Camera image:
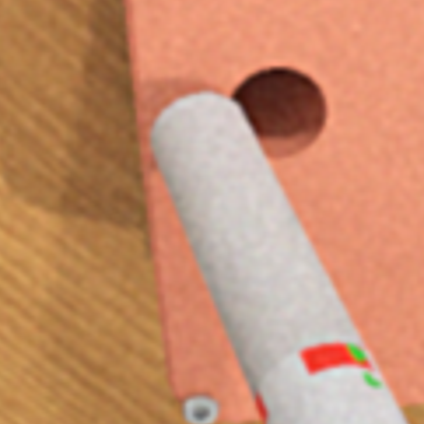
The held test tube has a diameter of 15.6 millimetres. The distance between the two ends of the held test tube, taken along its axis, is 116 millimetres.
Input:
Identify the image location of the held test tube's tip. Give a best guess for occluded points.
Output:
[196, 130]

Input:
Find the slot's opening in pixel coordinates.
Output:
[277, 113]

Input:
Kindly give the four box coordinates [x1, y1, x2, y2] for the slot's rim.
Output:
[226, 66, 327, 158]

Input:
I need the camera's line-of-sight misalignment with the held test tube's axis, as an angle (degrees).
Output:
38

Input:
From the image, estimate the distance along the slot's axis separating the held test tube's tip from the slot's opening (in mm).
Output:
2.3

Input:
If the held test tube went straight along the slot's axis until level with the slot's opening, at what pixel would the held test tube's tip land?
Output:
[196, 124]

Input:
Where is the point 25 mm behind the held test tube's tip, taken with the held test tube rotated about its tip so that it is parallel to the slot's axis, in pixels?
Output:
[199, 200]

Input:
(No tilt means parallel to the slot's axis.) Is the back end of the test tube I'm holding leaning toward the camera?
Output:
No.
